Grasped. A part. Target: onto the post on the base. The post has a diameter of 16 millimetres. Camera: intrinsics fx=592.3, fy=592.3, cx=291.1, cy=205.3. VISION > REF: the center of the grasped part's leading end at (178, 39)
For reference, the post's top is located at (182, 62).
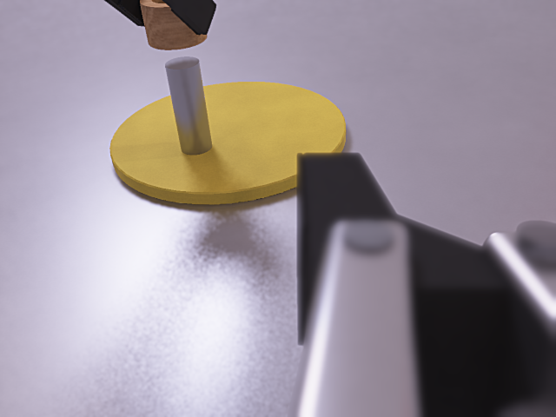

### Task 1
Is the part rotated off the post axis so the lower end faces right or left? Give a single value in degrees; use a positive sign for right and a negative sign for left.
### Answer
0
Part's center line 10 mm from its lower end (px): (174, 17)
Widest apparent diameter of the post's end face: 34 px
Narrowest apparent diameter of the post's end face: 12 px
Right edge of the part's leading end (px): (207, 35)
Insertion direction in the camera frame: [0.06, 0.82, 0.57]
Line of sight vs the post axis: 70 deg
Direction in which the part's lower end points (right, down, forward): [0.06, 0.82, 0.57]
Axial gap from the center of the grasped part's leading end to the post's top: 11.0 mm
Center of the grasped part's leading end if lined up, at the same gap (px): (178, 39)
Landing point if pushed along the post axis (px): (182, 62)
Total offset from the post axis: 0.1 mm
